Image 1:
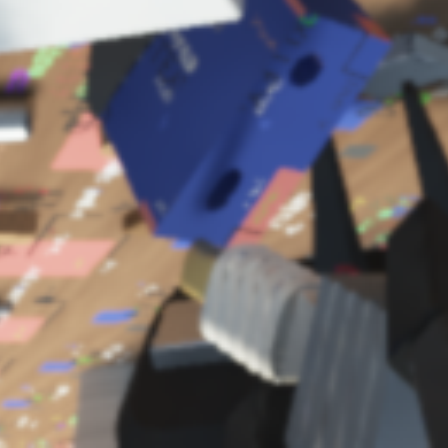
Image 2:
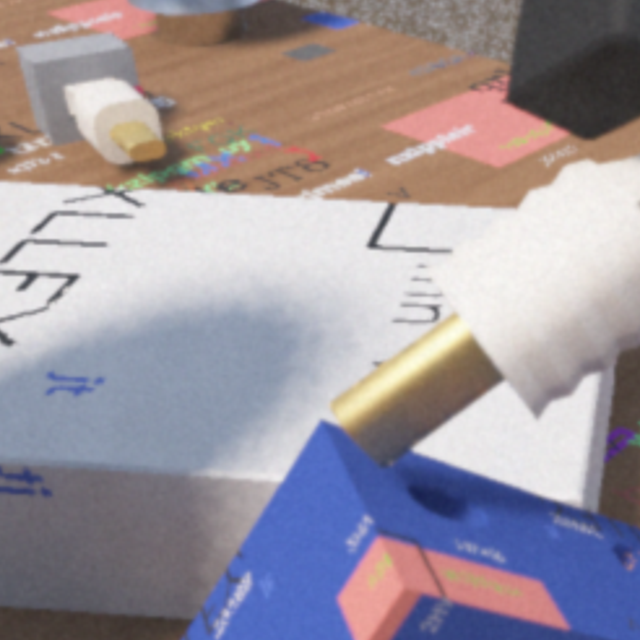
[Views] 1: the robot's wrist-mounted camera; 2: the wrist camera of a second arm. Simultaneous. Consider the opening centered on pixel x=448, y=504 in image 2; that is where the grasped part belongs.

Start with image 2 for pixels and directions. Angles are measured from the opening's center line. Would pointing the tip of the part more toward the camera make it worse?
Yes

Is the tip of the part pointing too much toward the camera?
Yes

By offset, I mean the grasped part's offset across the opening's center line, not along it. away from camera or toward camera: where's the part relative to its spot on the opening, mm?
toward camera, 7 mm

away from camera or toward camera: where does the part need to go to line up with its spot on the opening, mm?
away from camera, 7 mm

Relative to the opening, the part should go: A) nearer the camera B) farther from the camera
B

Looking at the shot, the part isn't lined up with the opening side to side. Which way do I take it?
Right

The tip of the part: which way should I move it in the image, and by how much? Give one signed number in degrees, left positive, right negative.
-20°
